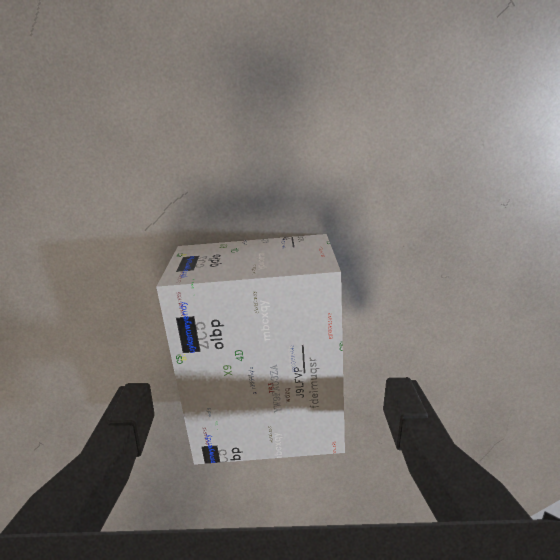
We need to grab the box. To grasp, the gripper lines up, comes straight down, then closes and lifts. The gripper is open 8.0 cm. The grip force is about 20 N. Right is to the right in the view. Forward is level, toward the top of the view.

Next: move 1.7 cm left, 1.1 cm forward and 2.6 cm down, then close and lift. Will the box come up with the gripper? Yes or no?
No

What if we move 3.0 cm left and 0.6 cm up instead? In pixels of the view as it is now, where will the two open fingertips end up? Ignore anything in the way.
(57, 412) and (298, 406)

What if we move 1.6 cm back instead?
(158, 435) and (379, 430)
